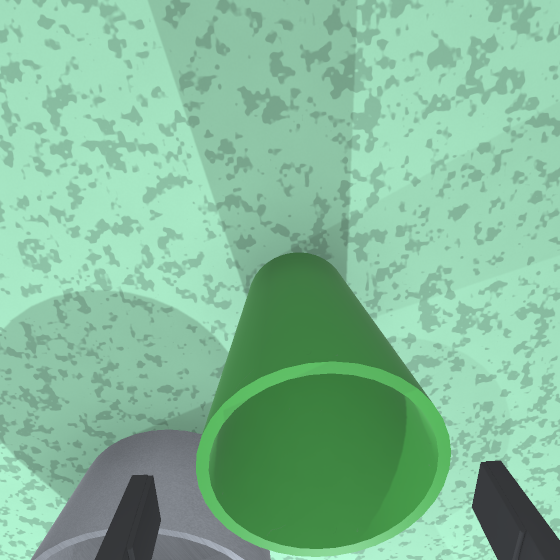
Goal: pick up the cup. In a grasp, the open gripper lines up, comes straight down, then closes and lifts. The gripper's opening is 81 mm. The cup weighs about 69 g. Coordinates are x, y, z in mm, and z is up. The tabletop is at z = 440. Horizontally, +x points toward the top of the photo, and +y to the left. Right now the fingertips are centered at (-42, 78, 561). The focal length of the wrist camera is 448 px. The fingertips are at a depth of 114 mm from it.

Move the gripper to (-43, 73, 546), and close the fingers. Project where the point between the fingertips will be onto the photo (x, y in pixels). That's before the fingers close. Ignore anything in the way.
(330, 449)

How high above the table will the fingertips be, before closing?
106 mm

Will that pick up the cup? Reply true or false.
true
